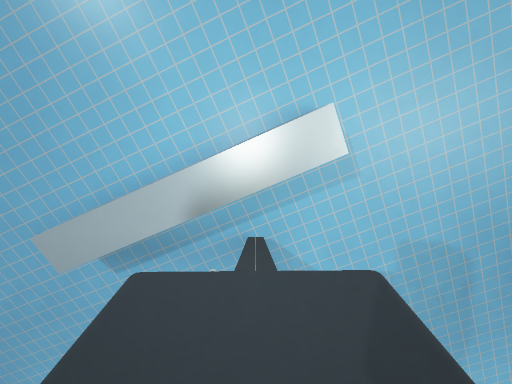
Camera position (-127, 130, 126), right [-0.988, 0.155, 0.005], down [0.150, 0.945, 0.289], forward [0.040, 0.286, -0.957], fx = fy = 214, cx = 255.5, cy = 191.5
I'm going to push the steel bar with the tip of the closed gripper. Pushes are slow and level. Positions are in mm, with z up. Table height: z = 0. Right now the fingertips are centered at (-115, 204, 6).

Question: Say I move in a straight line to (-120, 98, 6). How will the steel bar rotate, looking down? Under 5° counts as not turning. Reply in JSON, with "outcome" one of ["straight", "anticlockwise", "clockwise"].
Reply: {"outcome": "anticlockwise"}

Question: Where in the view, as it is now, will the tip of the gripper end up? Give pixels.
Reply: (231, 61)

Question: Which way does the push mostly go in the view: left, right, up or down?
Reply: up

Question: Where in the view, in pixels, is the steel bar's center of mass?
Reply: (187, 191)

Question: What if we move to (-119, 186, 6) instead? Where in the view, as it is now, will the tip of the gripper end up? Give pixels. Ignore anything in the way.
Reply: (256, 222)

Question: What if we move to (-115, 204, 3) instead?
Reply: (255, 245)
